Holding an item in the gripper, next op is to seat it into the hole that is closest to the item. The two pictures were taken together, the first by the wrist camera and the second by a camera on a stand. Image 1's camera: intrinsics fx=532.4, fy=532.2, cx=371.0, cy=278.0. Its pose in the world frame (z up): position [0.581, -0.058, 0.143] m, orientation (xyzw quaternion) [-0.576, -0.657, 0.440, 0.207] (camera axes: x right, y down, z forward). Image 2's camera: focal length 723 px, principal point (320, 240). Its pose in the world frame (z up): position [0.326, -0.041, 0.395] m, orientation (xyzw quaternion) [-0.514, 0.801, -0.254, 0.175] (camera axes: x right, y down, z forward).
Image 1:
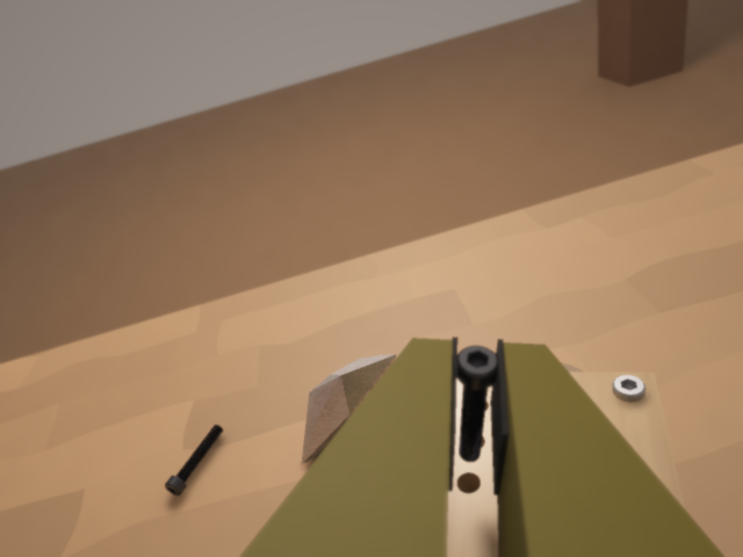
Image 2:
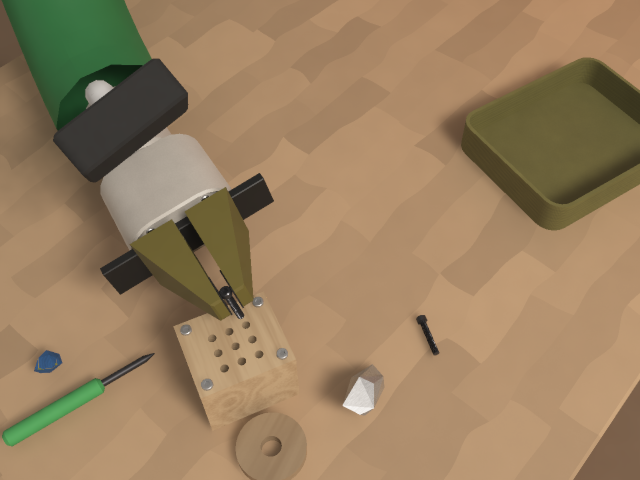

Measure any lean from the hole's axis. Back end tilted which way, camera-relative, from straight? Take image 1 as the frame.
Toward the camera.
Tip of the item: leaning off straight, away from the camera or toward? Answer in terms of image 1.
Away
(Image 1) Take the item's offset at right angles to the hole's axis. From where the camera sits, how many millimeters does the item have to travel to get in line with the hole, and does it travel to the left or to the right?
1.3 mm, to the left
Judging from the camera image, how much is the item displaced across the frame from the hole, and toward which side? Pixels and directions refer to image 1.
1.3 mm toward the right
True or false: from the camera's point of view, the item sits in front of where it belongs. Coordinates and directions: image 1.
True
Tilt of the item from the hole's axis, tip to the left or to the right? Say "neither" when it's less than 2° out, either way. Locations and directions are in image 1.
left
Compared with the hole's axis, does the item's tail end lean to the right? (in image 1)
yes
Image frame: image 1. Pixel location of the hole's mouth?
(468, 482)
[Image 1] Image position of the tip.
(469, 453)
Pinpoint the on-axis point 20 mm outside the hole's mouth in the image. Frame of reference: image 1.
(452, 410)
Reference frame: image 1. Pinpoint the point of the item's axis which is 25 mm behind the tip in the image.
(477, 362)
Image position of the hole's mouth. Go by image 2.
(245, 324)
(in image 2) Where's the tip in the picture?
(240, 316)
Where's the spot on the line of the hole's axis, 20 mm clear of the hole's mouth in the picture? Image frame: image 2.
(242, 305)
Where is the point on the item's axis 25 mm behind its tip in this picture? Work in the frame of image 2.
(225, 291)
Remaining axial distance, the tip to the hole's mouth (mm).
9.7 mm
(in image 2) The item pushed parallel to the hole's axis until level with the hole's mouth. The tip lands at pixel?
(242, 325)
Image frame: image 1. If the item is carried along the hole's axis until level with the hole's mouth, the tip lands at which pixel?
(476, 486)
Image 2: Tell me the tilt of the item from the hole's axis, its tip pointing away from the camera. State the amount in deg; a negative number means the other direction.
-3
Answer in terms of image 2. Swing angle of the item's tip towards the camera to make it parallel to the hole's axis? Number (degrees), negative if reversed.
-3
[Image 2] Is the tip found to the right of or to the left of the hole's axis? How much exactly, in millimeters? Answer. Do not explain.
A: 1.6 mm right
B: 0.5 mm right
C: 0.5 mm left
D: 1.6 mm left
D
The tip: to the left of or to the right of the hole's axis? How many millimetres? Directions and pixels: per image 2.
left, 1.6 mm
